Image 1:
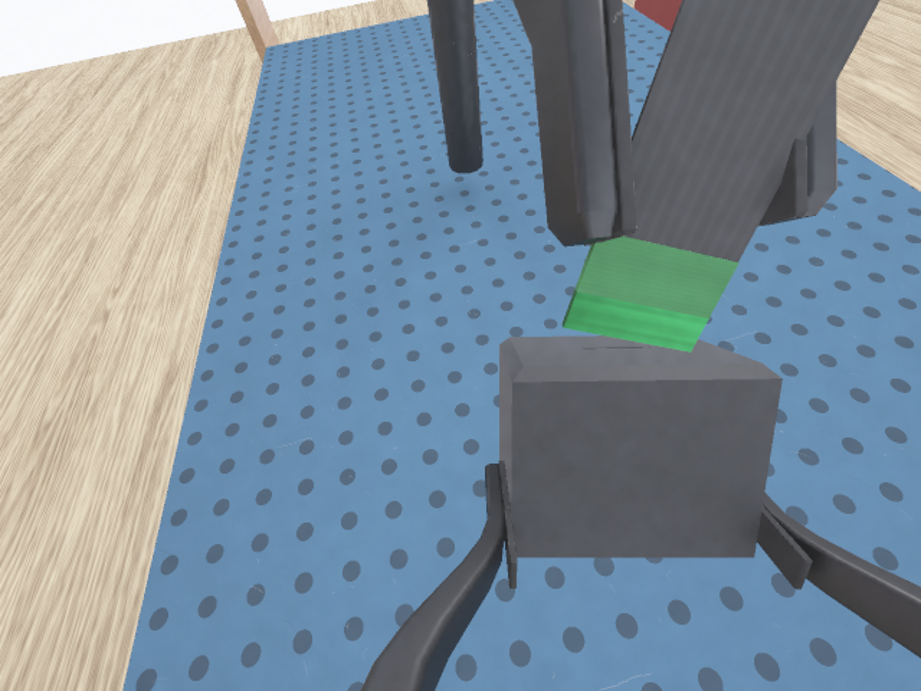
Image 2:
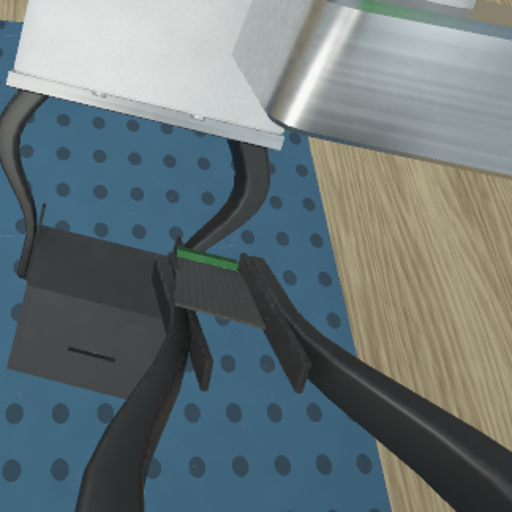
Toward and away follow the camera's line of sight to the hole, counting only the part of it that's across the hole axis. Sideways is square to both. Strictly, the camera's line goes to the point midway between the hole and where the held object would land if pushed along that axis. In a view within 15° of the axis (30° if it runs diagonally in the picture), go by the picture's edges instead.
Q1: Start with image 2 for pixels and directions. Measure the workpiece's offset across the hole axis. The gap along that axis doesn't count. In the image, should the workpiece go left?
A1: Yes
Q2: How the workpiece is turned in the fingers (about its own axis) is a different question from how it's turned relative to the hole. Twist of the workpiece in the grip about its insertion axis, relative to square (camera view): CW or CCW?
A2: CW
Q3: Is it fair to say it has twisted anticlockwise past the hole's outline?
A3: Yes
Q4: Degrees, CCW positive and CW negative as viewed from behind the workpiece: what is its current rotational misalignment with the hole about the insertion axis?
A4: 5.7°
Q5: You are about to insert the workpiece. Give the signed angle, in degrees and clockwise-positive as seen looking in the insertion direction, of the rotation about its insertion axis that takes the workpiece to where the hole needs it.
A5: +5.7°
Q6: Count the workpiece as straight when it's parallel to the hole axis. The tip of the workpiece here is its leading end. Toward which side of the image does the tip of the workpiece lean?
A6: Right
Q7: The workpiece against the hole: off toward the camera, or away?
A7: toward the camera
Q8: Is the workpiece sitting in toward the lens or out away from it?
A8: in
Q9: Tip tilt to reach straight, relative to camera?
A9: 18.1° toward the camera.
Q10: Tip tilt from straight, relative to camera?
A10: 18.1° away from the camera.
